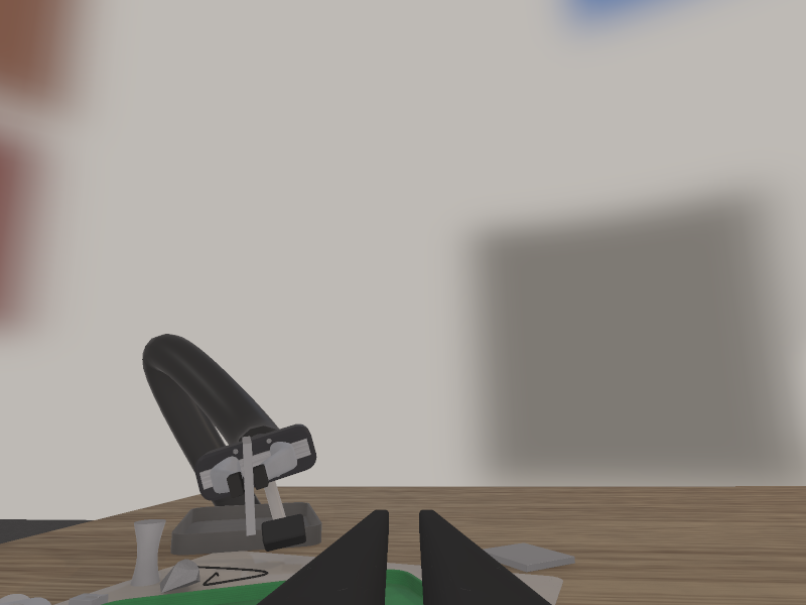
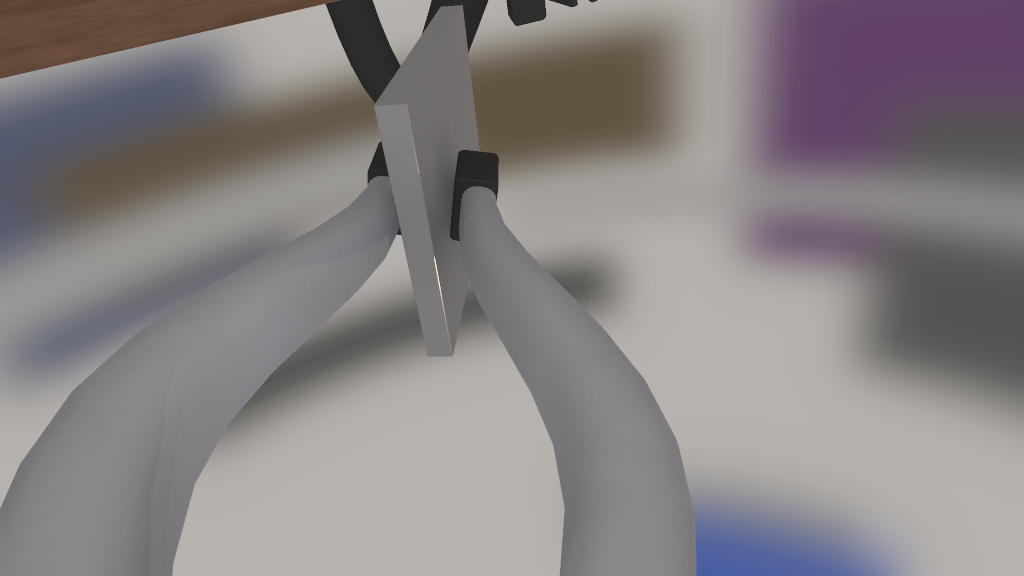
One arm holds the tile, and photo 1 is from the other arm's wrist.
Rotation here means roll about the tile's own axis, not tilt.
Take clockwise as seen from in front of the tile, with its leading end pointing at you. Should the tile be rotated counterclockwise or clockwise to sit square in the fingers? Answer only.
counterclockwise
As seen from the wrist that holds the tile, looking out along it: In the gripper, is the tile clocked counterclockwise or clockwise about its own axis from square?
counterclockwise
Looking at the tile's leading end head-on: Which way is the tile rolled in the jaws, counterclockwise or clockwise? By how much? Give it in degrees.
clockwise, 12 degrees
